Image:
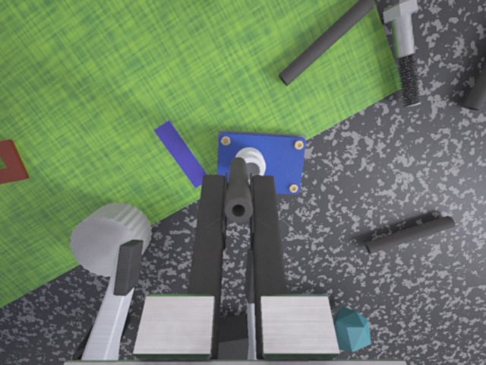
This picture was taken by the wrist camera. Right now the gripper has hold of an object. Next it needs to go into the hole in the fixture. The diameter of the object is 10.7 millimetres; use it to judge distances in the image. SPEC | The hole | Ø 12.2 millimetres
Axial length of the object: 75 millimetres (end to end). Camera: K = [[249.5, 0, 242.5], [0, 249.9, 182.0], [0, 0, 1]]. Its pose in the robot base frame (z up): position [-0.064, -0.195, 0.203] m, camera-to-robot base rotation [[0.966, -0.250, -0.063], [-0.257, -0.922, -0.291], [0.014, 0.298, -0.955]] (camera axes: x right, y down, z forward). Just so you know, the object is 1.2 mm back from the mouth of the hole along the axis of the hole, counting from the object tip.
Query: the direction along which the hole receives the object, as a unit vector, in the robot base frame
[0.00, 0.00, -1.00]
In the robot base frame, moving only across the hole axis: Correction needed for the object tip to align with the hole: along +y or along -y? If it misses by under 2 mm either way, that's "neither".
-y
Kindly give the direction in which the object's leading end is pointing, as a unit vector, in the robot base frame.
[0.00, 0.00, -1.00]
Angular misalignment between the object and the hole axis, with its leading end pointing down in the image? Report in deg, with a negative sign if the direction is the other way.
0
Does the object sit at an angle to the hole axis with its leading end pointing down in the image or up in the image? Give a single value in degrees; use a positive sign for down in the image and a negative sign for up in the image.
0
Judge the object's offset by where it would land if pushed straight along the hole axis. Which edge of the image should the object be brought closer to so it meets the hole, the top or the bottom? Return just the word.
bottom
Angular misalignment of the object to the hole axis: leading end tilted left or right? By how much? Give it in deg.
0 degrees
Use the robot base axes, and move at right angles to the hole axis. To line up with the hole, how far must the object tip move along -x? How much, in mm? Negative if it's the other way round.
-6.6
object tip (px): [238, 164]
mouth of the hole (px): [250, 171]
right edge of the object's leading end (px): [246, 164]
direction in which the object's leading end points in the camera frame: [-0.02, -0.30, 0.95]
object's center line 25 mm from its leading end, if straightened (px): [238, 175]
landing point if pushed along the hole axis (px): [238, 164]
